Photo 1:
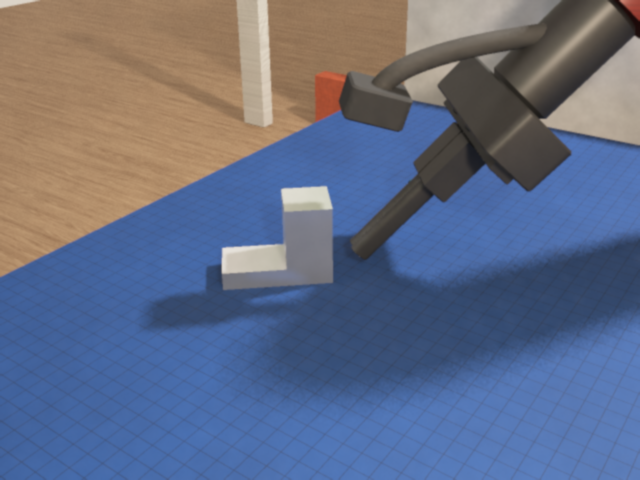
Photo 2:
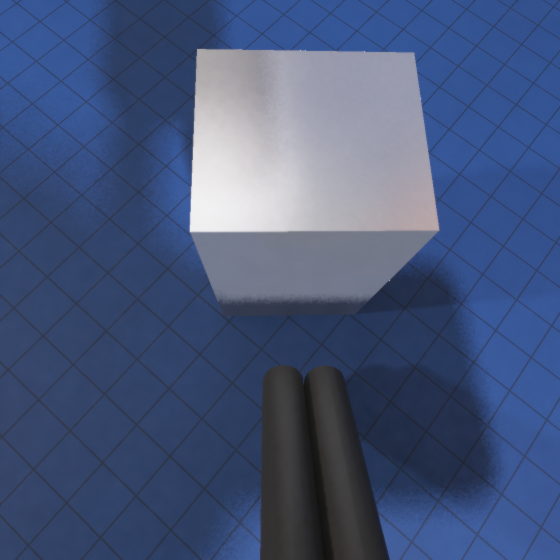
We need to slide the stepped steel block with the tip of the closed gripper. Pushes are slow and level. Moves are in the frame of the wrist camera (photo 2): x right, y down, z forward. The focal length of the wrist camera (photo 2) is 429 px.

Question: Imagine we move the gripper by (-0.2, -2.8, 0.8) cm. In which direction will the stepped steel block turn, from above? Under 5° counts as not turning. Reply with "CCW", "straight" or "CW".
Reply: straight
